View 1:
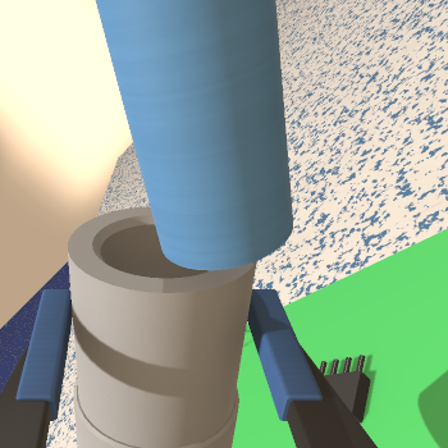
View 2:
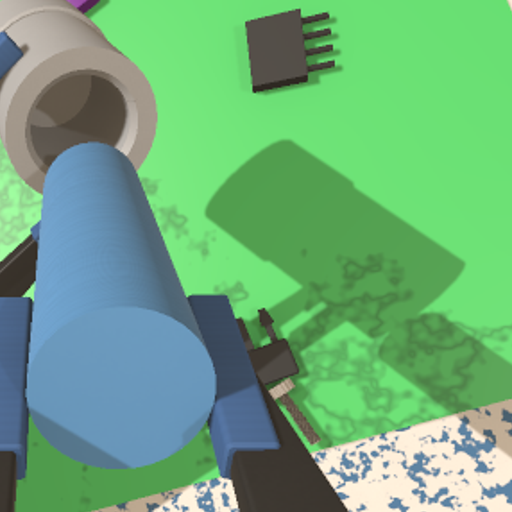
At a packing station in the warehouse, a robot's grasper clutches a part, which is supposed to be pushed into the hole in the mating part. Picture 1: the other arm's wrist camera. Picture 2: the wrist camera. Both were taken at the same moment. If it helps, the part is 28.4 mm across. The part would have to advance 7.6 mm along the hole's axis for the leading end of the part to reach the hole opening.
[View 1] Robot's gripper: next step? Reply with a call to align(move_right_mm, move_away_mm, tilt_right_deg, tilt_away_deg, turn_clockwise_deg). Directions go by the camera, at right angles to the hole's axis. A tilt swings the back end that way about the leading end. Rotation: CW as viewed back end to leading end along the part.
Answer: align(-14.1, 8.0, 15, 6, 0)
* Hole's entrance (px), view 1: (162, 242)
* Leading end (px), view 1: (224, 231)
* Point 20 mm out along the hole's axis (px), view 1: (165, 160)
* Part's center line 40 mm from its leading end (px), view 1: (190, 31)
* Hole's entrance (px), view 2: (82, 129)
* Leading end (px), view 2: (91, 191)
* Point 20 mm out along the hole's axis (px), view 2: (100, 154)
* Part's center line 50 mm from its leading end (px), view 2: (99, 248)
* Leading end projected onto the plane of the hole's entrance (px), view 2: (85, 181)
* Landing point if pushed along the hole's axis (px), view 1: (221, 262)
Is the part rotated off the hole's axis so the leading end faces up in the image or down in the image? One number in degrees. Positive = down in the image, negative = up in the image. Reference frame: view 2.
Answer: 8.8
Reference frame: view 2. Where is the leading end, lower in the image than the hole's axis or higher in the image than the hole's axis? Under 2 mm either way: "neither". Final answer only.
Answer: Lower
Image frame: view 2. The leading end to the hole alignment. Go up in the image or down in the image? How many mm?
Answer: Up, 16 mm
